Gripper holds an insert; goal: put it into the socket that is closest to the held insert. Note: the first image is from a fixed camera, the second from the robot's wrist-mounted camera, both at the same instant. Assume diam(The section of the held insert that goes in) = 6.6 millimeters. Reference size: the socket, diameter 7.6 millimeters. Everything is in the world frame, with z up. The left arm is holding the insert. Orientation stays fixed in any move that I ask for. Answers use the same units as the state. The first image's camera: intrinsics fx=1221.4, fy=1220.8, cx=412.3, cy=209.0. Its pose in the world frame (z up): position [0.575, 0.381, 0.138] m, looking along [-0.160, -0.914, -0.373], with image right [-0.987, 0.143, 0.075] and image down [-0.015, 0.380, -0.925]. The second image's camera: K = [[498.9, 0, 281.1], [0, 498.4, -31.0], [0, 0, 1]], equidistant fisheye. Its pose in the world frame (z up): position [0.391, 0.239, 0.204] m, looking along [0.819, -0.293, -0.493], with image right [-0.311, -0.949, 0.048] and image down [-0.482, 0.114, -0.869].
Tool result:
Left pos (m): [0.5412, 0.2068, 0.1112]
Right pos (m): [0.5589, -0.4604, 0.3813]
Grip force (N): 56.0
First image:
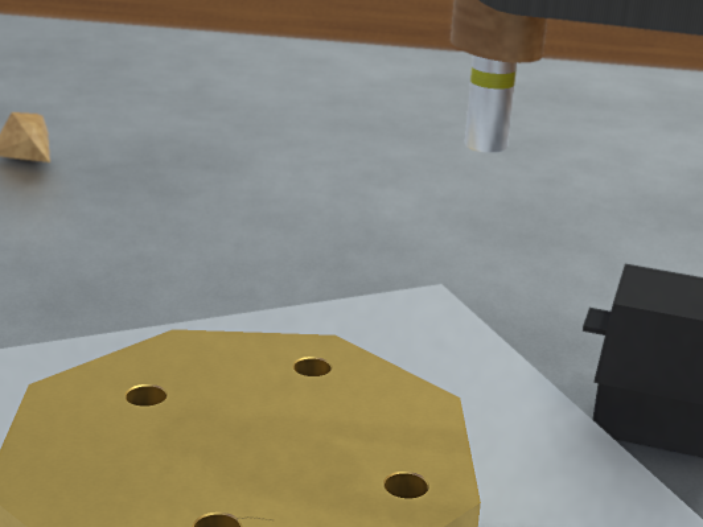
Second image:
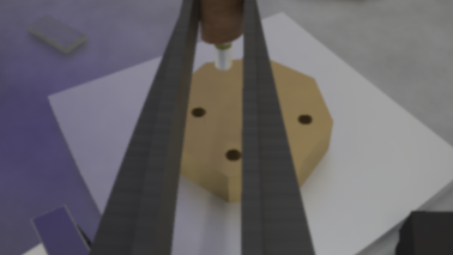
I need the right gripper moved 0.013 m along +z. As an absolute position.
[0.5589, -0.4604, 0.3943]

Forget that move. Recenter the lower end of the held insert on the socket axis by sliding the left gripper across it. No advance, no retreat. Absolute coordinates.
[0.5481, 0.2021, 0.1112]
